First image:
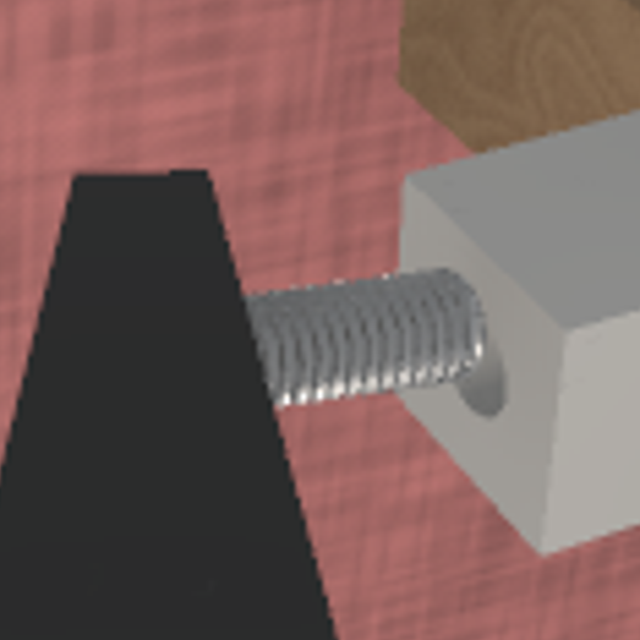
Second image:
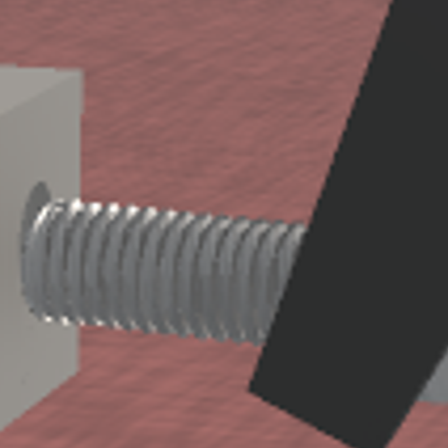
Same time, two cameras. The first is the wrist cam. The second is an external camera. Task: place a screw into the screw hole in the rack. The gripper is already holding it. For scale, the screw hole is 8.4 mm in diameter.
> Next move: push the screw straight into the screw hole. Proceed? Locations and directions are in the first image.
No. Swing the screw's back end 7° toward the bottom of the picture and 7° to the far side, pivoting on its leading end. Shift the screw 2.7 mm toward the bottom of the picture and 2.6 mm to the far side. Then slide it straight in.
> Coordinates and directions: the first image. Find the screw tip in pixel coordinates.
[454, 324]
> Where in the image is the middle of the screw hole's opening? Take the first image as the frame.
[473, 360]
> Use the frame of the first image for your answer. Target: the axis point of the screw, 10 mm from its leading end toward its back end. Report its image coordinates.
[328, 341]
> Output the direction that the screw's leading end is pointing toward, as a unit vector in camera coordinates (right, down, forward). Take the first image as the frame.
[0.93, -0.09, 0.36]
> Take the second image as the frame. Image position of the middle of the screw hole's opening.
[36, 247]
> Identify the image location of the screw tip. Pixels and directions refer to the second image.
[47, 259]
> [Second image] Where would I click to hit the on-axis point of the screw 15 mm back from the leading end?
[264, 282]
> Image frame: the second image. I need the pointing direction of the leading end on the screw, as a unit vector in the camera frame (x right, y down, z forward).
[-0.88, -0.14, 0.45]
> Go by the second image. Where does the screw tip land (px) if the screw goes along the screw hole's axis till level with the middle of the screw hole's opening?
[20, 257]
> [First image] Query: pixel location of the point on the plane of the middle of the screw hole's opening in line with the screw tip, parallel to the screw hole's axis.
[477, 317]
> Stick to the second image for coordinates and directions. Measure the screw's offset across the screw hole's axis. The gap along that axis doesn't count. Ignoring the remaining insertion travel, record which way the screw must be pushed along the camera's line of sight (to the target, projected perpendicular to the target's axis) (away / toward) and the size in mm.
Away, 3.7 mm
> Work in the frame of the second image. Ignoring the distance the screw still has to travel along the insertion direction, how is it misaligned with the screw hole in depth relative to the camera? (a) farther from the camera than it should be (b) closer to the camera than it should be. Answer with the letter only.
b
